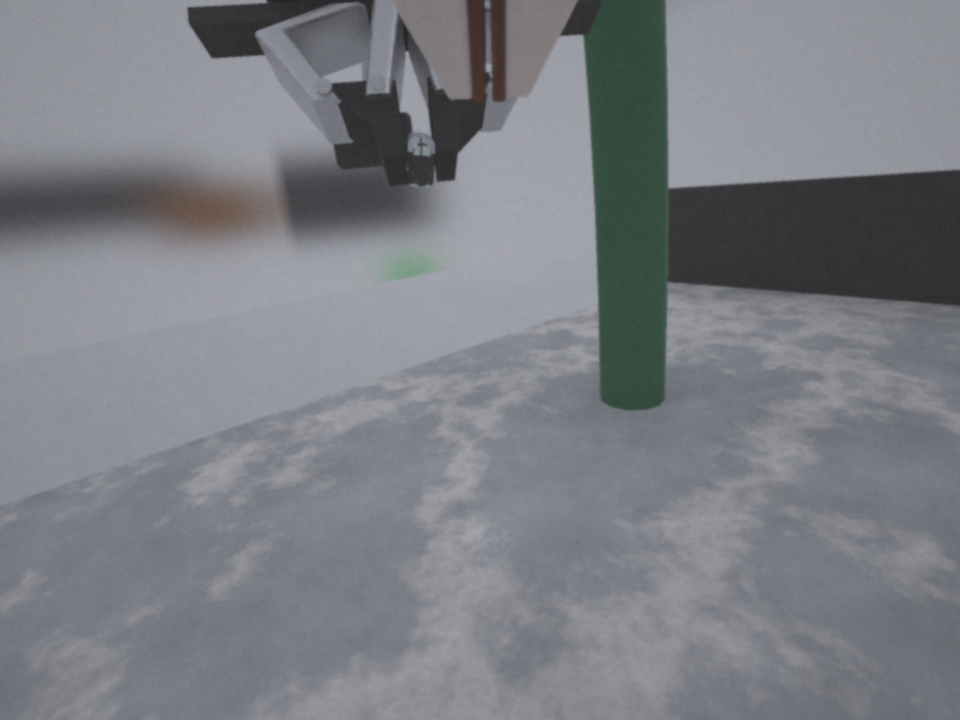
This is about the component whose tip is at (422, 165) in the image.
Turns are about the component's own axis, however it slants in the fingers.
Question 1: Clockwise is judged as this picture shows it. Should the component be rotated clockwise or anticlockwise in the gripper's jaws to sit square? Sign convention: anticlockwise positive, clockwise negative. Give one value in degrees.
+8.6
